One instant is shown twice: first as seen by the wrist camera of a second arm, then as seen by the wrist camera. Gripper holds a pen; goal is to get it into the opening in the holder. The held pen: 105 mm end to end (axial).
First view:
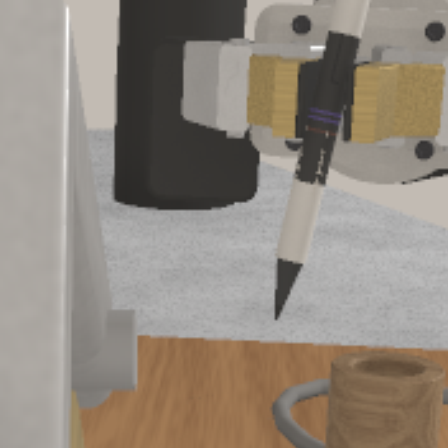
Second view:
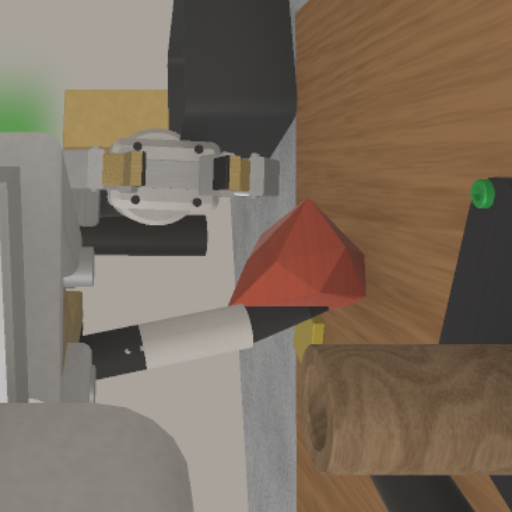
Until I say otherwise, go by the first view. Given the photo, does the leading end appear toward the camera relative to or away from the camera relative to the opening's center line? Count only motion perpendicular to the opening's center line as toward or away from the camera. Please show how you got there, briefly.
The first view: leading end at (275, 319), opening at (388, 365)
The second view: leading end at (328, 308), opening at (314, 407)
Let g be the gap along the axis, d the offset away from the first view's camera, and s the offset to the right in the first view
s ≈ -25.2 mm
In the first view it looks 8.3 mm out along the axis: 0.96 g + 0.27 d + 0.01 s = 8.3
In the second view it looks -3.6 mm out along the axis: 0.97 g - 0.23 d + 0.1 s = -3.6
Solving: g = 3.5 mm, d = 19.3 mm
=> Away
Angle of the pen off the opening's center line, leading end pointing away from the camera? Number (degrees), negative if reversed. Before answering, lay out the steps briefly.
If it were straight, the pen would be seen about 76° from end-on
It's seen about 82° from end-on
Its back end leans 82 - 76 = 6° away from the camera, so its leading end points toward the camera
=> -6
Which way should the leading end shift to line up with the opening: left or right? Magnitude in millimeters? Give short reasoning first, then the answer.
Leading end at (275, 319), opening at (388, 365)
Gap along the axis ≈ 3.6 mm
Pushed straight in, it lands at (274, 335)
Its miss has a component of 114.8 px left
Scale that way ≈ 4.56 px/mm
Offset = 114.8 / 4.56 = 25.2 mm
=> Right, 25.2 mm
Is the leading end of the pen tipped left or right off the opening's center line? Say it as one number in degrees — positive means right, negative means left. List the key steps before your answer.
Leading end at (275, 319)
50 mm back along its center line: (329, 98)
If it were straight, that would be at (288, 93)
The difference has a component of 40.1 px right
At about 4.62 px/mm, that's 40.1 / 4.62 = 8.7 mm
Its back end leans asin(8.7 / 50) = 10° that way, so its leading end points left
=> -10
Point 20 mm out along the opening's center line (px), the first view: (396, 272)
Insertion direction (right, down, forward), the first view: [-0.04, 0.95, 0.31]
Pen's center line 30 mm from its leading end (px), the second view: (150, 345)
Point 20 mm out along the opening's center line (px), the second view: (213, 406)
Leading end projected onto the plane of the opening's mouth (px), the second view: (350, 308)
